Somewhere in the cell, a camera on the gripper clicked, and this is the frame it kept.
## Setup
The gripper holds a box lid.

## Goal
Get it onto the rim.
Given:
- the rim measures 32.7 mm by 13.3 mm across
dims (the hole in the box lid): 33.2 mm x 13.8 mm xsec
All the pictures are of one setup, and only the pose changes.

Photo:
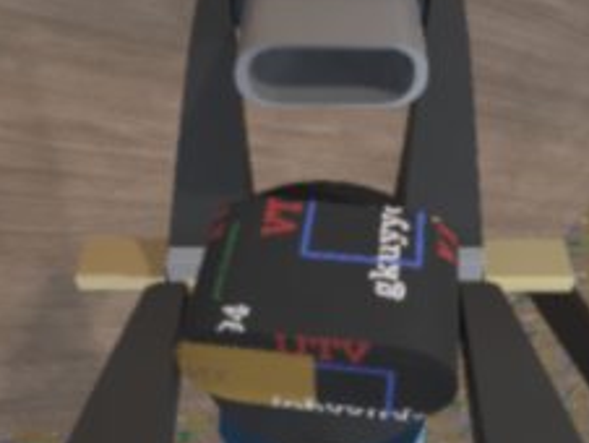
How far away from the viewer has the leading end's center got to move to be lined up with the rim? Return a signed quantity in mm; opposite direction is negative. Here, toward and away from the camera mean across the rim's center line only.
-9.6
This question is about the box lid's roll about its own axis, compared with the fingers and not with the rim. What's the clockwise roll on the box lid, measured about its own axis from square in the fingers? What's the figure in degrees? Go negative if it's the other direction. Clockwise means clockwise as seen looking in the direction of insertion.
-1
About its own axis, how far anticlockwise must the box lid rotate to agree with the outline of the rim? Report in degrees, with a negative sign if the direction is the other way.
-2
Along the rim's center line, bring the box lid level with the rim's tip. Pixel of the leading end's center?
(330, 120)
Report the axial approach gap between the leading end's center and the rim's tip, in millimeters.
28.8 mm

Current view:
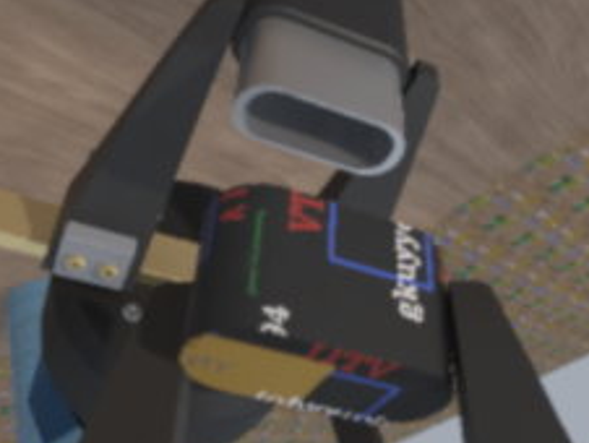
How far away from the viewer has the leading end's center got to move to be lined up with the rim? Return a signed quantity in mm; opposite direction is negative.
+2.9
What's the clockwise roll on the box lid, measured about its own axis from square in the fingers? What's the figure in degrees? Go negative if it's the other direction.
+24
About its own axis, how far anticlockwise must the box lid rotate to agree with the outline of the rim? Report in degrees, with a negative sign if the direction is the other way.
0
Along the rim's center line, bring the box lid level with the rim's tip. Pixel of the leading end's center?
(327, 120)
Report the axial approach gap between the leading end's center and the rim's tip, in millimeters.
27.6 mm
